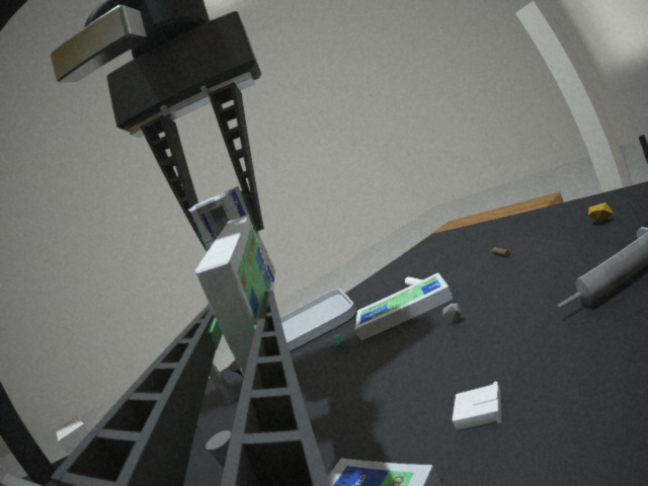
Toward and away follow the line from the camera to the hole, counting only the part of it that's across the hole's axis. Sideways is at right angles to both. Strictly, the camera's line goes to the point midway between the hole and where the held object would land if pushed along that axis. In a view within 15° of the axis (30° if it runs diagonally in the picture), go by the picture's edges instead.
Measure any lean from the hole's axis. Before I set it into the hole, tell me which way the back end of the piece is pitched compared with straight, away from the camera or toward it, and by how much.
Toward the camera by 4°

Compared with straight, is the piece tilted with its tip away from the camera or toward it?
It's tilted with its tip away from the camera.

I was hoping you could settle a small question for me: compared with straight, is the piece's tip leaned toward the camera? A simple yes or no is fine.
No

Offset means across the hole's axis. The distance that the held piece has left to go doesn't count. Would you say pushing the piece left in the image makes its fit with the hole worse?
No

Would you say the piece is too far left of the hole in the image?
No

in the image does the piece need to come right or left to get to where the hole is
left

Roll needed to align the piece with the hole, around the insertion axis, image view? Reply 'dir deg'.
ccw 5

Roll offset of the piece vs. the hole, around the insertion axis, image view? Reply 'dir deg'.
cw 5

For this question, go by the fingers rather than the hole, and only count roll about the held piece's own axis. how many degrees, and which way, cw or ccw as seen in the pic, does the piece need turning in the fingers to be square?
10° cw

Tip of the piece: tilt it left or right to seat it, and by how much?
Right by 2°
